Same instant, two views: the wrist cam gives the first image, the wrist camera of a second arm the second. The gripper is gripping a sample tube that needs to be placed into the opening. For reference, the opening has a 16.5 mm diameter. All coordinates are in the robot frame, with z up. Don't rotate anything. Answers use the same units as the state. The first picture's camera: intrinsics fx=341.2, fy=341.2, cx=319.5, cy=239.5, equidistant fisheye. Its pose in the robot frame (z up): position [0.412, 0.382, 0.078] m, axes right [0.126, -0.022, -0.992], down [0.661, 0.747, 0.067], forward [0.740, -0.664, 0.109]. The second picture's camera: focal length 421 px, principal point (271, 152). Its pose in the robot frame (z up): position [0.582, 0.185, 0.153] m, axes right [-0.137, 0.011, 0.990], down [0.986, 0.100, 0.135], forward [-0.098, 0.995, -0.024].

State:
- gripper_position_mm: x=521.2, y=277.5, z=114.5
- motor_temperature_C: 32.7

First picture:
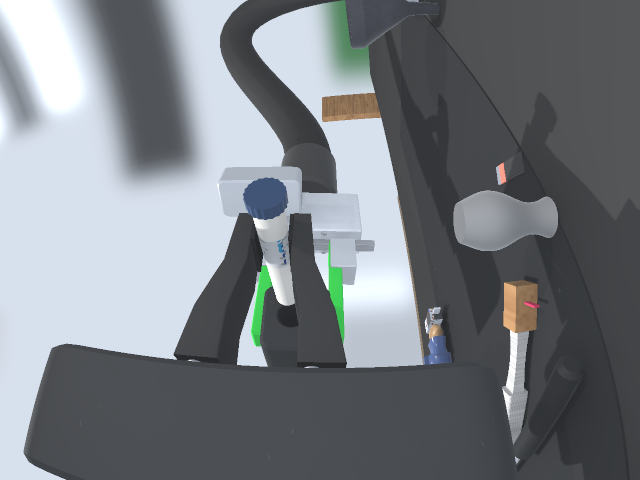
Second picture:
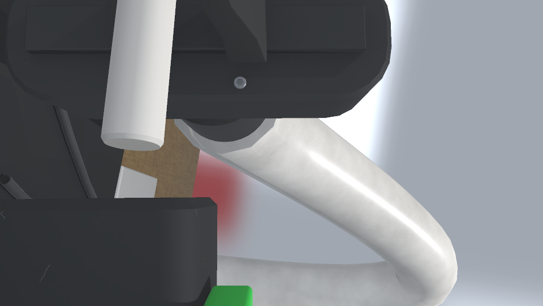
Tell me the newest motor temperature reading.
32.7 C
